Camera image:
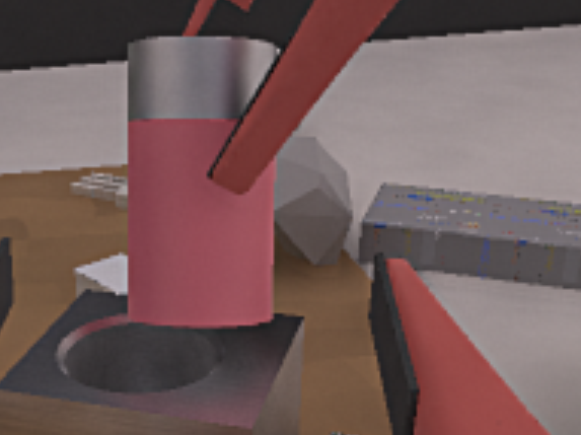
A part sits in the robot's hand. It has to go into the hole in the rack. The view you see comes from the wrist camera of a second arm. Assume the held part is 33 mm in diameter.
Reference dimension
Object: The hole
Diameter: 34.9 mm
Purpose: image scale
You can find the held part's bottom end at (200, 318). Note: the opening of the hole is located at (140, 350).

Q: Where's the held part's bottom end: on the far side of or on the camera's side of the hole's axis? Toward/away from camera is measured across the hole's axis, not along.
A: Far side
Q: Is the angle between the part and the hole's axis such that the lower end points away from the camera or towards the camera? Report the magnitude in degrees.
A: 20 deg towards
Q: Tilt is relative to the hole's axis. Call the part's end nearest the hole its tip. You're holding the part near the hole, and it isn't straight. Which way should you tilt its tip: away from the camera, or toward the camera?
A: away
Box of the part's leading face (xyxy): [128, 310, 271, 328]
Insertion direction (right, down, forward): [-0.01, 0.89, 0.46]
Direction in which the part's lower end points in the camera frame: [-0.01, 0.99, 0.13]
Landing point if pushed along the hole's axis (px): (200, 340)
